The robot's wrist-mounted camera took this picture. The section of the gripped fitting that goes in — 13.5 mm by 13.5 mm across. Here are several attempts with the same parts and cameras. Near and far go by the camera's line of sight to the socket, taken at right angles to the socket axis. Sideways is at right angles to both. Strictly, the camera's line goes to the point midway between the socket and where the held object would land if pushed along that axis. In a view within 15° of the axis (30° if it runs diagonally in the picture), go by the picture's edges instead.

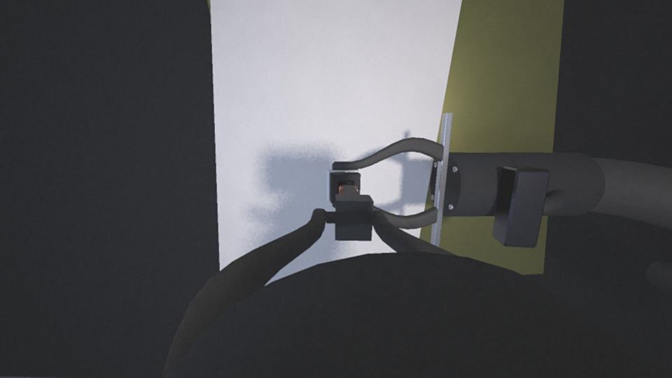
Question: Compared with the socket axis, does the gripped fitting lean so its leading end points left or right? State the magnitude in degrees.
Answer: 8° right
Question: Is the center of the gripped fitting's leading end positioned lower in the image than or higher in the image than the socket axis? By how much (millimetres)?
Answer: 0.0 mm
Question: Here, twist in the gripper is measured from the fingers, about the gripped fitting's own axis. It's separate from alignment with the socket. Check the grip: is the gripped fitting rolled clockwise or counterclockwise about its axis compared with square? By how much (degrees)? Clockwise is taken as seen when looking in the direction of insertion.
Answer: 1° counterclockwise
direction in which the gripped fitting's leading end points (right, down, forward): [0.00, -0.20, 0.98]
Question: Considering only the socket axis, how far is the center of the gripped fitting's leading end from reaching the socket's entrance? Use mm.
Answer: Unclear at this size: roughly 12 to 34 mm. A closer look would help.

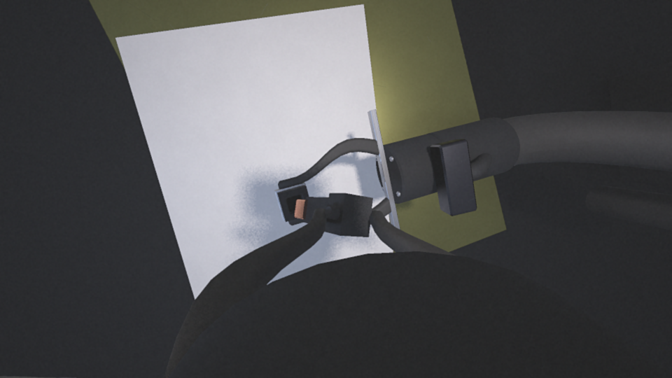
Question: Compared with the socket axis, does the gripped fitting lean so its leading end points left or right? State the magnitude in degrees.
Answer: 17° left
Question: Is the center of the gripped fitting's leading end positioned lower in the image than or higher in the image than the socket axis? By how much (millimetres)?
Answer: 1.1 mm higher
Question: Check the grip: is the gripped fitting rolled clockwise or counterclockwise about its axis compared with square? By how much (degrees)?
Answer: 6° clockwise
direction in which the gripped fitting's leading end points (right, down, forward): [-0.56, 0.02, 0.83]
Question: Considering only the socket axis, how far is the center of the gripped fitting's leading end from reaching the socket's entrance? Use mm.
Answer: Unclear from nearly end-on: roughly 24 to 46 mm. A side view would settle it.

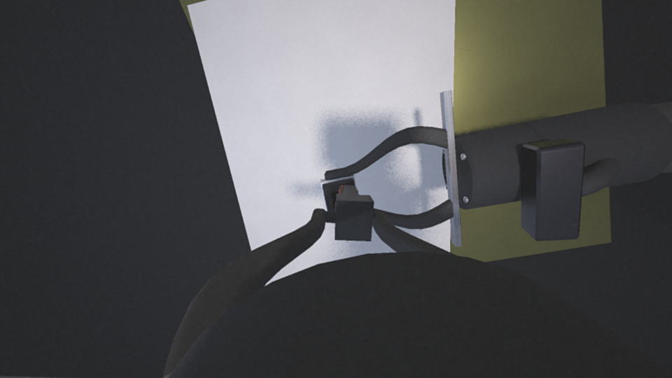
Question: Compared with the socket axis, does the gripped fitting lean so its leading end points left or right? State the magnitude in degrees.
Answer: 1° right
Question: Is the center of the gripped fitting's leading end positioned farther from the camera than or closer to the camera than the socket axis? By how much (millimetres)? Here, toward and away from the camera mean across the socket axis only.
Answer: 3.8 mm closer
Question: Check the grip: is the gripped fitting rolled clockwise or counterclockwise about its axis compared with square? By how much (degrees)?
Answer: 0°
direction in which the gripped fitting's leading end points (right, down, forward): [0.00, -0.20, 0.98]
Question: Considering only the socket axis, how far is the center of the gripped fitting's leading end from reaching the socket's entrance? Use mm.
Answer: Unclear at this size: roughly 0 to 15 mm. A closer look would help.

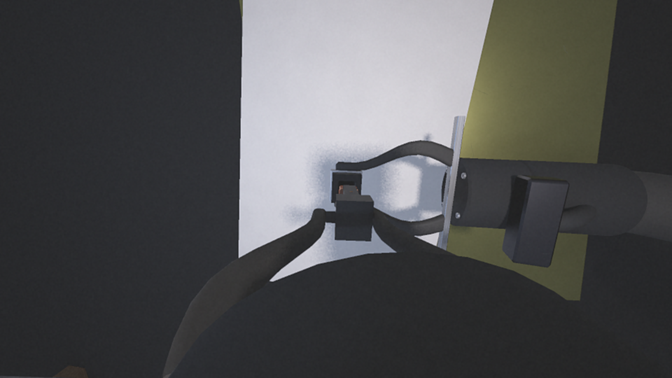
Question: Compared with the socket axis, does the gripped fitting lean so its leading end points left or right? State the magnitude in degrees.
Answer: 0°
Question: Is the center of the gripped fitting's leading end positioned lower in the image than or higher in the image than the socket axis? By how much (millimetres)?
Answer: 0.0 mm
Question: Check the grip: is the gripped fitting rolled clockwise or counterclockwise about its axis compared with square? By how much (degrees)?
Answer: 0°
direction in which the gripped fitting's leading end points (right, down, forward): [0.00, -0.20, 0.98]
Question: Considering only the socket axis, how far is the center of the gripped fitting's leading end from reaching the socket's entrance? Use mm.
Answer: Unclear from nearly end-on: roughly 11 to 33 mm. A side view would settle it.

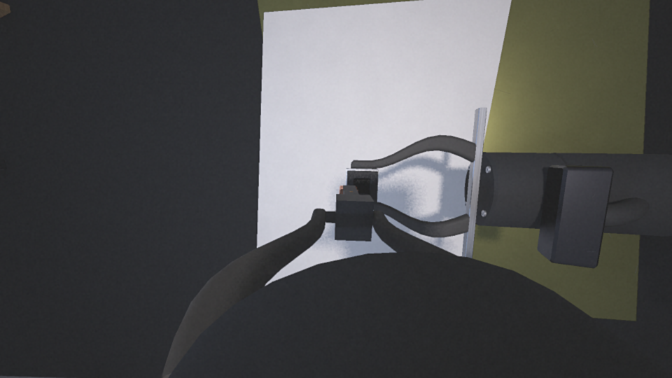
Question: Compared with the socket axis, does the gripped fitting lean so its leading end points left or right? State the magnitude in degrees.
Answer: 4° left
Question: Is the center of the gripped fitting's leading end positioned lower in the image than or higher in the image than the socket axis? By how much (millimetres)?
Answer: 4.1 mm lower
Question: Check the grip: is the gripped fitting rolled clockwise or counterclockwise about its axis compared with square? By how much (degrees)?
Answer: 0°
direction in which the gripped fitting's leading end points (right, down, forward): [0.00, -0.20, 0.98]
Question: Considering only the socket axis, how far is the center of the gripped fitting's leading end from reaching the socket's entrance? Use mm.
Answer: Unclear from nearly end-on: roughly 5 to 27 mm. A side view would settle it.

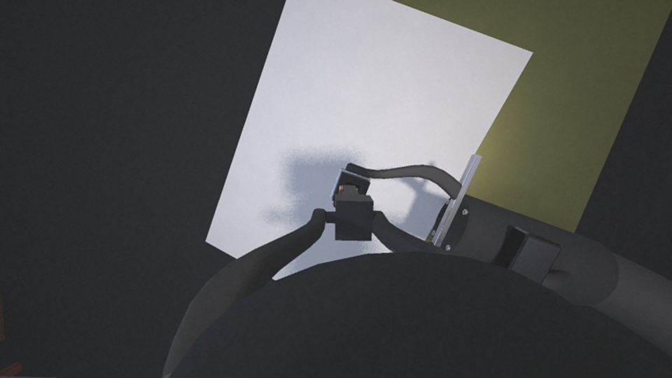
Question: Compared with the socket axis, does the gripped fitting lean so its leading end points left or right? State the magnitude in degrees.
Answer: 1° right
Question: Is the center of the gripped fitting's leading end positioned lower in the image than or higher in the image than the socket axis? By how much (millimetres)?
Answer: 1.8 mm higher
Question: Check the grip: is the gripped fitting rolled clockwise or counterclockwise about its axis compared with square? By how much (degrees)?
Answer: 1° counterclockwise
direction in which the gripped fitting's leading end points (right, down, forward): [0.00, -0.20, 0.98]
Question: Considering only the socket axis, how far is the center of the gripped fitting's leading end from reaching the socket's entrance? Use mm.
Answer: Unclear from nearly end-on: roughly 8 to 30 mm. A side view would settle it.

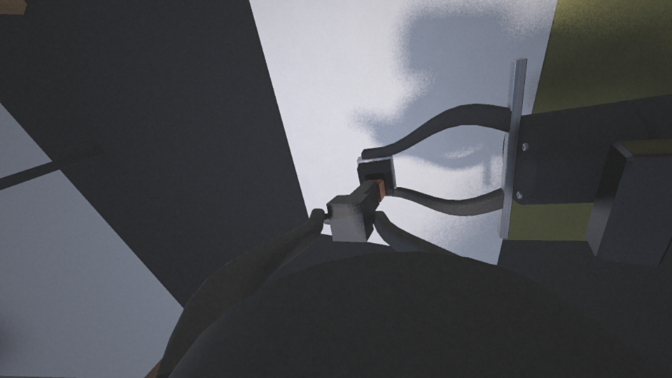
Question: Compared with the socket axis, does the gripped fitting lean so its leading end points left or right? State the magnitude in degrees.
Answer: 12° right
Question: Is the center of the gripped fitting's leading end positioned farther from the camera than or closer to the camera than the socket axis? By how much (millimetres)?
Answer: 1.9 mm farther
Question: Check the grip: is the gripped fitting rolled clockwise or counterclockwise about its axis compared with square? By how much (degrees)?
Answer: 13° counterclockwise
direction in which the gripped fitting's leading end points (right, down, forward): [0.39, -0.29, 0.88]
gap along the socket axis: 6.5 mm

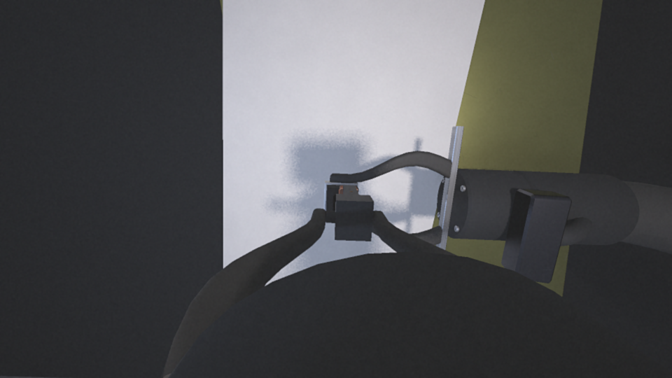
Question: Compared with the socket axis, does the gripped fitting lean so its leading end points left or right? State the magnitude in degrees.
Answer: 3° right
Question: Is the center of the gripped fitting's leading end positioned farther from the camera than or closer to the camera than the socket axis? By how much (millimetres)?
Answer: 7.0 mm closer
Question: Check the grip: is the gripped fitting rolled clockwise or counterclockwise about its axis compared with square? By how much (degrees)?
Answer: 0°
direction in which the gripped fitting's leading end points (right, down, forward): [0.00, -0.20, 0.98]
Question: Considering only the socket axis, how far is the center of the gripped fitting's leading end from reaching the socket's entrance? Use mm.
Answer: Unclear at this size: roughly 0 to 19 mm. A closer look would help.
